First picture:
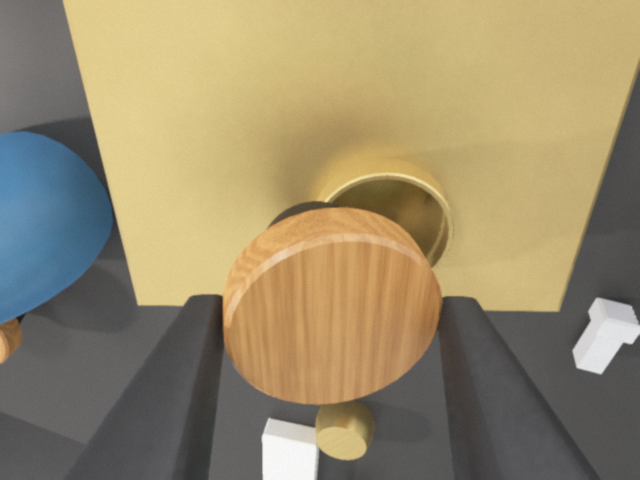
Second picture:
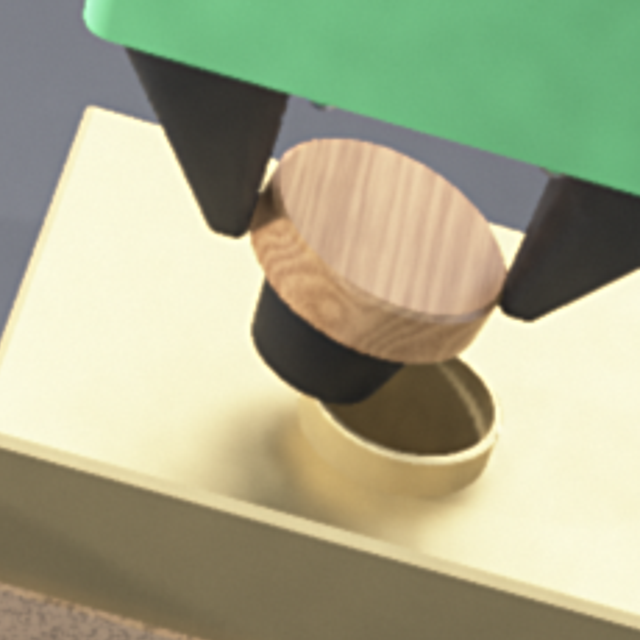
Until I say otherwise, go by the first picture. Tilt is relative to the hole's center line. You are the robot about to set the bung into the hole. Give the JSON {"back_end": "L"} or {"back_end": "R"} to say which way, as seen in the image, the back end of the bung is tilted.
{"back_end": "R"}
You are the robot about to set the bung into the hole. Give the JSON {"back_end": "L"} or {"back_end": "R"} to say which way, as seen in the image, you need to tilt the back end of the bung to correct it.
{"back_end": "L"}
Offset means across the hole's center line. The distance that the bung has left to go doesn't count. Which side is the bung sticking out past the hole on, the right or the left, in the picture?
left
